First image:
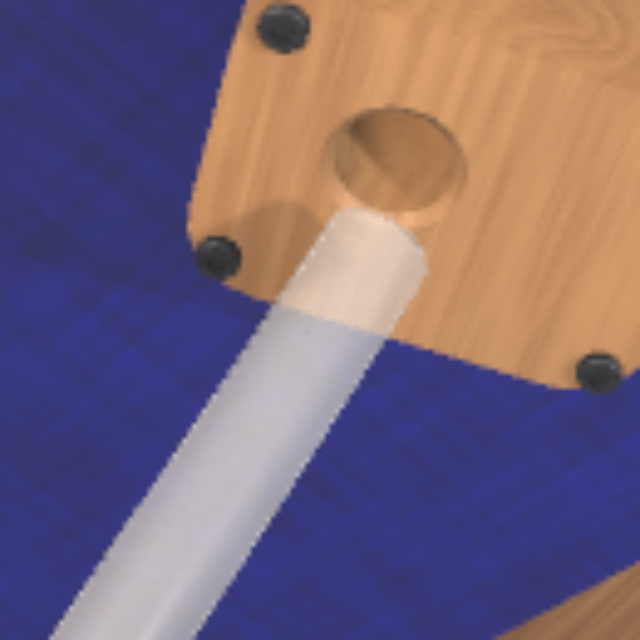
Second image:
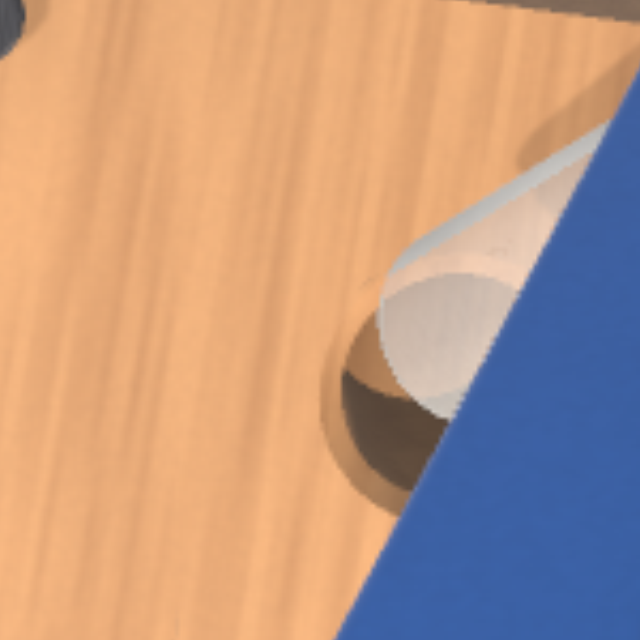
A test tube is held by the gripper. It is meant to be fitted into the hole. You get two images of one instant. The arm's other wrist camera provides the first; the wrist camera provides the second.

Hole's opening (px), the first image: [394, 169]
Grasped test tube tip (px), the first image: [383, 240]
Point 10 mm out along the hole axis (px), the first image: [387, 215]
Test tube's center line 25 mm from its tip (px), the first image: [282, 395]
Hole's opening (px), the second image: [456, 390]
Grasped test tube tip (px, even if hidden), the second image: [465, 327]
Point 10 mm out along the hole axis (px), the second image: [467, 417]
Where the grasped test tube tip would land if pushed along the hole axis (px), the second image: [456, 308]
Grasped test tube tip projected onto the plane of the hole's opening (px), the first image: [388, 205]
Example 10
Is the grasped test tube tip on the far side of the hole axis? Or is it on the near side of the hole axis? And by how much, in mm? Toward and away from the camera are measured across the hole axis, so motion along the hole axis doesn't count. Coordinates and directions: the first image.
6 mm to the far side
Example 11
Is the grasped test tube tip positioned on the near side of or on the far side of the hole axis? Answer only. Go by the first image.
Far side
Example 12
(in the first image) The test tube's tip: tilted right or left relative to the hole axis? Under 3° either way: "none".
Right
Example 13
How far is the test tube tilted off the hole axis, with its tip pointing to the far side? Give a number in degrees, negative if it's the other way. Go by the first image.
-23.1
